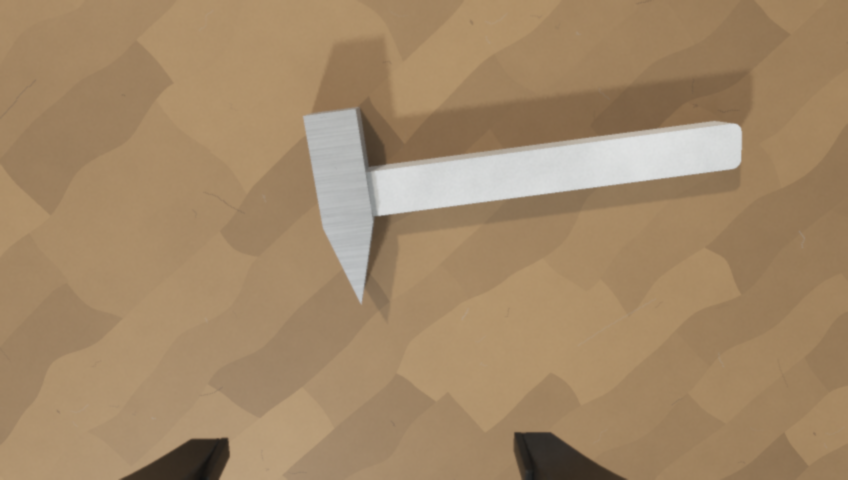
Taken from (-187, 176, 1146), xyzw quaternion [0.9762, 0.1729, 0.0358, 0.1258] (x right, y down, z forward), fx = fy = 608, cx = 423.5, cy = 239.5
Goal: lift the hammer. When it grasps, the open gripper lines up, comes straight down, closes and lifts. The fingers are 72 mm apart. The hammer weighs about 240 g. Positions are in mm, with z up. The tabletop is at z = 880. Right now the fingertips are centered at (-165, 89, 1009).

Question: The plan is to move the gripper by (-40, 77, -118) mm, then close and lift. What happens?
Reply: The fingers miss it, and close on air.

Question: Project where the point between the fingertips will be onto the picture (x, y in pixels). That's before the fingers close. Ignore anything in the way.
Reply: (356, 87)

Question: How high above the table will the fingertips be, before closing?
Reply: 12 mm

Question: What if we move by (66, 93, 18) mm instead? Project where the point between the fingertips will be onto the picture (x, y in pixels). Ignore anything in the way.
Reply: (825, 209)

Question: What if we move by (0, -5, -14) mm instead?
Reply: (369, 429)
